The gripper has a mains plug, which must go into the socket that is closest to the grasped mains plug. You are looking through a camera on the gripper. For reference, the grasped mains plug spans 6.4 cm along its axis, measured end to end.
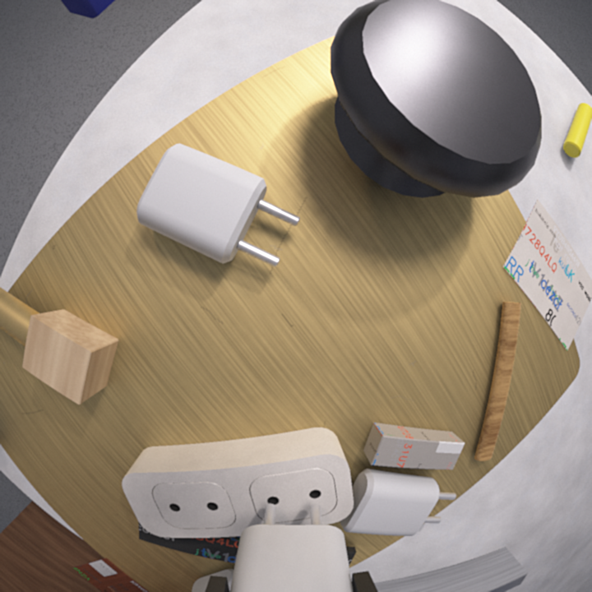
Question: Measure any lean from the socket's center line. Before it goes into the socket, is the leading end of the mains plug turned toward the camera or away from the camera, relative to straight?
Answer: toward

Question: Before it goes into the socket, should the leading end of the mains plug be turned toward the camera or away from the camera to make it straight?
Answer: away

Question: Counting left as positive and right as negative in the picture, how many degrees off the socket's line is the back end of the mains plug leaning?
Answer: 4°

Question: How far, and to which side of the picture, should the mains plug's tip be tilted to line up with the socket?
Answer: 4° to the left

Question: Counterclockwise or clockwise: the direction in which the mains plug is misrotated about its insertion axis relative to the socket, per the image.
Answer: clockwise

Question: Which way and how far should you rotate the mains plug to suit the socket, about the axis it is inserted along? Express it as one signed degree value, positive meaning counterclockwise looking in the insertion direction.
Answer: +9°

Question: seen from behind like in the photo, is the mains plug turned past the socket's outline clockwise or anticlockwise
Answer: clockwise

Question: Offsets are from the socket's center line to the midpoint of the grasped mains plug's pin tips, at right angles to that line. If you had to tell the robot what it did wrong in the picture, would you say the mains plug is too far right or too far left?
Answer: I'd say it's too far left.
